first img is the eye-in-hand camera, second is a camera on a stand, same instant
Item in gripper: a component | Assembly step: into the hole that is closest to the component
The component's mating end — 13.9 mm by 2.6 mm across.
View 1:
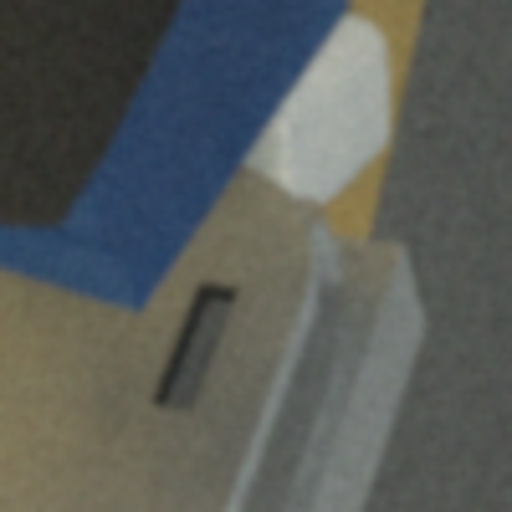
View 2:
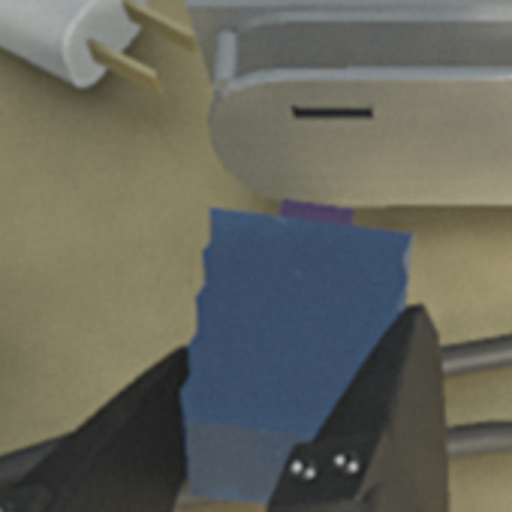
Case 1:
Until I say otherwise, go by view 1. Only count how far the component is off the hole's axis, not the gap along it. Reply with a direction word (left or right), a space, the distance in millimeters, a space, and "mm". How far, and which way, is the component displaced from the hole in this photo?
right 1.7 mm
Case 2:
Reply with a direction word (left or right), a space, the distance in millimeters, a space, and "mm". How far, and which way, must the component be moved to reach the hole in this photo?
left 1.7 mm
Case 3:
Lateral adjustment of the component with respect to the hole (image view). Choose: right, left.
Left
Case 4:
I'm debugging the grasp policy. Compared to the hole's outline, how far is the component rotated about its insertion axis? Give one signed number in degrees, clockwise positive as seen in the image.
10°
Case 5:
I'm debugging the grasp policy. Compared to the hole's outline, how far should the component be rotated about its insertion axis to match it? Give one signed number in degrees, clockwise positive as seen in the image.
-10°
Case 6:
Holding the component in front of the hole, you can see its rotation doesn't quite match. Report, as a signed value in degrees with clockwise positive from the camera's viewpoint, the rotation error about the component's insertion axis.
+10 degrees
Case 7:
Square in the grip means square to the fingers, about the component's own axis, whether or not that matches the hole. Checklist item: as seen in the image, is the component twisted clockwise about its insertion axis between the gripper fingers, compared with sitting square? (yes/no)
Yes
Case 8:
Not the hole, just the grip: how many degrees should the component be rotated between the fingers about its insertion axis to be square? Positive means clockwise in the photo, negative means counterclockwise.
-31°
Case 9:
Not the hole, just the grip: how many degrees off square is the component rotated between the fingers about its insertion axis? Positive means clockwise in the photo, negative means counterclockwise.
31°
